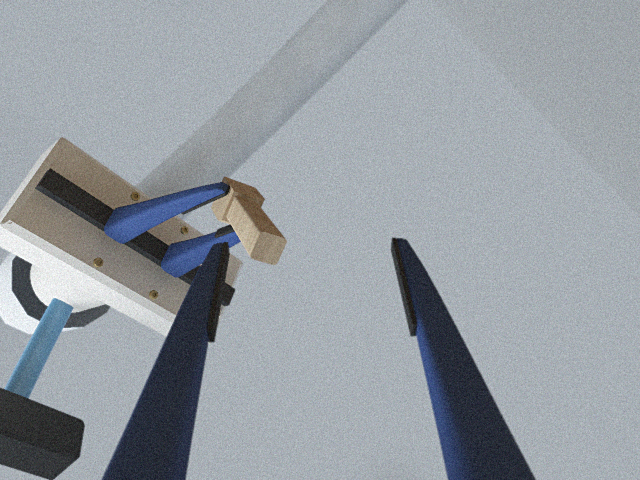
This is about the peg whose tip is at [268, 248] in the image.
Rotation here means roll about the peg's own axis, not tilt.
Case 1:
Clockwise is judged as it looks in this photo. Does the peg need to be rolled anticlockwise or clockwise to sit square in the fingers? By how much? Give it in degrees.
clockwise, 18°

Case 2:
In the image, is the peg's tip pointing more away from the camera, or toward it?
toward
